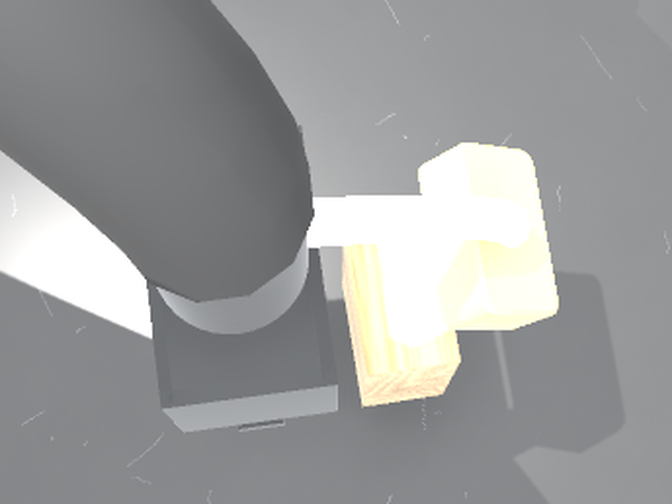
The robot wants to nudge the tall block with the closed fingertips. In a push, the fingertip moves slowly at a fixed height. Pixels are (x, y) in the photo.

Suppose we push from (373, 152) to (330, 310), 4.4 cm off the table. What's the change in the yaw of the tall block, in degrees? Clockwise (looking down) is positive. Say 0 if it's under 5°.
-51
